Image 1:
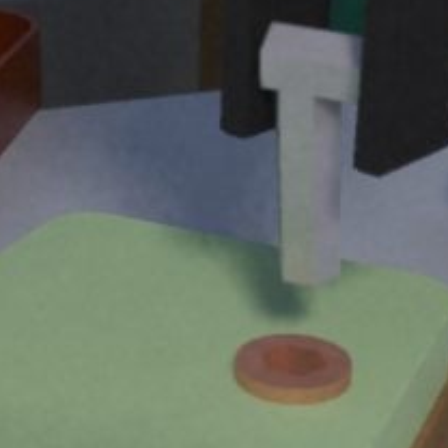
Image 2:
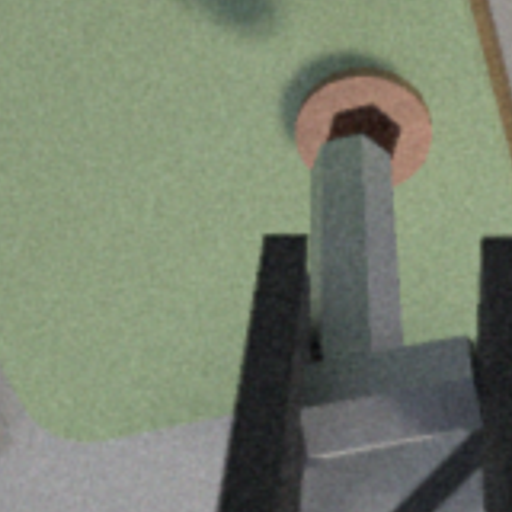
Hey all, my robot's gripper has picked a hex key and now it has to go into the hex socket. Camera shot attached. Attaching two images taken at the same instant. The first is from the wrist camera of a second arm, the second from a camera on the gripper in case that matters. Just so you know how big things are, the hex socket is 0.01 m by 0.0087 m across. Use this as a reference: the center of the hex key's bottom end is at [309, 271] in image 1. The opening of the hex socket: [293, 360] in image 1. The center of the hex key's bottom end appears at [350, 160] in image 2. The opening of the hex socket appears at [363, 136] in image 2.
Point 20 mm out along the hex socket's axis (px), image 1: [301, 232]
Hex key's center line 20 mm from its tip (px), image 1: [308, 148]
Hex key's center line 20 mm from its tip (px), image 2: [354, 297]
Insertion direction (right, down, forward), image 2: [-0.02, -0.47, 0.88]
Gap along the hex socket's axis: 12 mm
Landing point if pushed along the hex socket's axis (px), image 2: [353, 106]
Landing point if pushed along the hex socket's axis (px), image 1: [304, 347]
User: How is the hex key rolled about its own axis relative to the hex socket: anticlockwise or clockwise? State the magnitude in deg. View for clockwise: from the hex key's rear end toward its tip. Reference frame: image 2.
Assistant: 2° clockwise
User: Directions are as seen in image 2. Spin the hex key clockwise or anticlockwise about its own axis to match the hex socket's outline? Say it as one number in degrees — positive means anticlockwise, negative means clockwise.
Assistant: 2
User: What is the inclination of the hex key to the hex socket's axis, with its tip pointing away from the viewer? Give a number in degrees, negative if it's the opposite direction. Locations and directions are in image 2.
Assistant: -11
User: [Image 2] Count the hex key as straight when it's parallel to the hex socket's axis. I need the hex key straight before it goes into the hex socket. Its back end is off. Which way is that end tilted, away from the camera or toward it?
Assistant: Away from the camera.
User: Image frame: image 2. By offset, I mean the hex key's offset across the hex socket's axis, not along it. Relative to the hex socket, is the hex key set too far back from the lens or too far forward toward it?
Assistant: Too far forward toward the lens, 4 mm.
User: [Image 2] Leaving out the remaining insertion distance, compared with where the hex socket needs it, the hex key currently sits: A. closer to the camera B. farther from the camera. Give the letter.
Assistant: A
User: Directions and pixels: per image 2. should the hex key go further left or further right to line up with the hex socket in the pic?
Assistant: further right
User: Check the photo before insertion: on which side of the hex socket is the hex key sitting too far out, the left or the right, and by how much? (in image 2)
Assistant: The left, 1 mm
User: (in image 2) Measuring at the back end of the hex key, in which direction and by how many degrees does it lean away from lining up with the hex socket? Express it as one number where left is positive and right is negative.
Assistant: -4°
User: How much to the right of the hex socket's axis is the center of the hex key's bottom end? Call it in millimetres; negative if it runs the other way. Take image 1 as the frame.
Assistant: 1
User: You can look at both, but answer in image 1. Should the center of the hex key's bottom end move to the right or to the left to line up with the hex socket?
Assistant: Left
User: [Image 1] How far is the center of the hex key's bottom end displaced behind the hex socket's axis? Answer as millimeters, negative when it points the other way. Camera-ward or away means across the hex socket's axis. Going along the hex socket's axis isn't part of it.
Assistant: 4
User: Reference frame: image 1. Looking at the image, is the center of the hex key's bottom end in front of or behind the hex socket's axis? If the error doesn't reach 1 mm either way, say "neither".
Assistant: Behind
